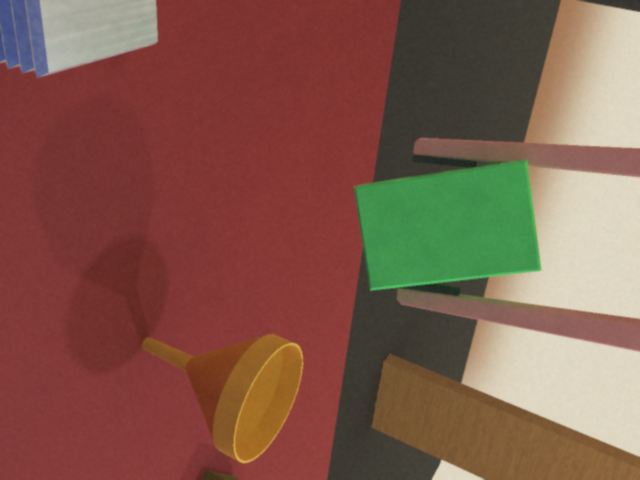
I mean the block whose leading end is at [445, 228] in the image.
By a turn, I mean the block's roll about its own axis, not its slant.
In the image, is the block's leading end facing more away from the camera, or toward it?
Toward
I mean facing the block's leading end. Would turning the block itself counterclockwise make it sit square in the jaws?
No
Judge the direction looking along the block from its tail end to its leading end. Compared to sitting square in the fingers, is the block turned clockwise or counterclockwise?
Clockwise
